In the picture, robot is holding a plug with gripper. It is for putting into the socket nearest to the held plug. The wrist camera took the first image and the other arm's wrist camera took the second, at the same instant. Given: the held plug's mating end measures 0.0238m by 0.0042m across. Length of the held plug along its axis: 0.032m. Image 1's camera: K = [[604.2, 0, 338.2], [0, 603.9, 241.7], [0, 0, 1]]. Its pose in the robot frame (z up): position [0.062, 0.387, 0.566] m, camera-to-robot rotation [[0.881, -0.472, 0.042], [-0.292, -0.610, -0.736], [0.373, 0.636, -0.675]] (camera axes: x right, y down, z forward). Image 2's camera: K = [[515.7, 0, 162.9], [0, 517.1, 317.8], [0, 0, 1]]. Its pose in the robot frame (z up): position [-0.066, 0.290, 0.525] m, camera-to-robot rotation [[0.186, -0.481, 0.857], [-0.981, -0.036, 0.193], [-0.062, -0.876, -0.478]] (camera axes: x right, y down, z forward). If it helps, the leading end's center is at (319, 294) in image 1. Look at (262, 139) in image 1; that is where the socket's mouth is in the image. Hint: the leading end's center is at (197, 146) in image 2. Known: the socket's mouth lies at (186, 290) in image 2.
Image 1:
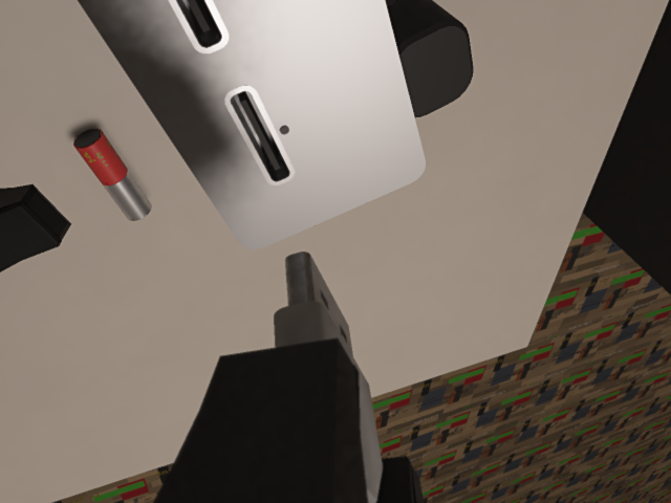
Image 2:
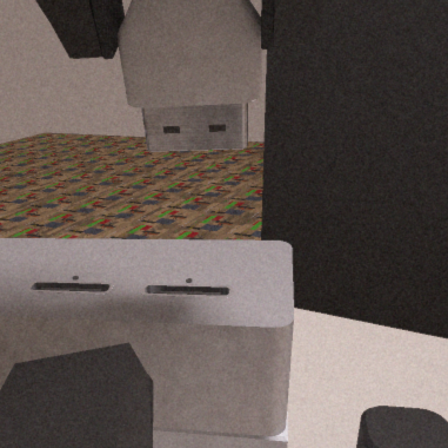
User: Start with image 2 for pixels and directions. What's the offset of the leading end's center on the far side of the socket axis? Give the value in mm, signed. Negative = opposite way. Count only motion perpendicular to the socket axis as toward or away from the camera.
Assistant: -0.8
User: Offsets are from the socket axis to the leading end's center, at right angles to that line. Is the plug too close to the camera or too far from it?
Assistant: Too close
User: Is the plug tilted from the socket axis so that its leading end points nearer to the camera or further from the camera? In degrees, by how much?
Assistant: 10 deg further
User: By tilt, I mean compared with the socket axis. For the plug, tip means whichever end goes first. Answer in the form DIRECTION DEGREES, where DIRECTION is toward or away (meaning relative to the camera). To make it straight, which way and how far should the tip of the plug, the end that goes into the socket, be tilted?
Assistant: toward 10
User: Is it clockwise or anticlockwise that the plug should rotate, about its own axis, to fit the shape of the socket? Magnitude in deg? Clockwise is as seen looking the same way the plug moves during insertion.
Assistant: 0 deg
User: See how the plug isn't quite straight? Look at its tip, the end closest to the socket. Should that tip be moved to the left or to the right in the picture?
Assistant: Left
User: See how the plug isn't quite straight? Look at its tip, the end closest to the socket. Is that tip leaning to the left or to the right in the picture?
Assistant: Right
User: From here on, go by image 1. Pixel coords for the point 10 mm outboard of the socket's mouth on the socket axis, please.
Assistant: (272, 168)
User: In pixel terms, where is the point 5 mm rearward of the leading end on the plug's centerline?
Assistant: (322, 319)
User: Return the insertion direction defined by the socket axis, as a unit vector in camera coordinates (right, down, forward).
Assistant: [-0.28, -0.68, 0.68]
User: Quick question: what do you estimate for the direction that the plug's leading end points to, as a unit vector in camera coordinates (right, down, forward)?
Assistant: [-0.11, -0.74, 0.66]
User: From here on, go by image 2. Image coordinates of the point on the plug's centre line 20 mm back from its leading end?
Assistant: (190, 56)
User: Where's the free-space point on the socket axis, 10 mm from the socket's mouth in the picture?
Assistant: (184, 258)
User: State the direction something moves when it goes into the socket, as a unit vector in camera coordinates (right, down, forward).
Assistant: [0.08, 0.82, 0.56]
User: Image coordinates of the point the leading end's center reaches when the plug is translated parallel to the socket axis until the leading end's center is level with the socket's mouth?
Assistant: (203, 290)
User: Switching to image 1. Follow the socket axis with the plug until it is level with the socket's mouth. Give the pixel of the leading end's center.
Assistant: (270, 155)
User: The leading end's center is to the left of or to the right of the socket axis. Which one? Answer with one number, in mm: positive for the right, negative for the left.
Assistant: +0.5
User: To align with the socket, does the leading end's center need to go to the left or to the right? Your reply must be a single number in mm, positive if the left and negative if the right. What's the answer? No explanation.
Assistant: +0.5
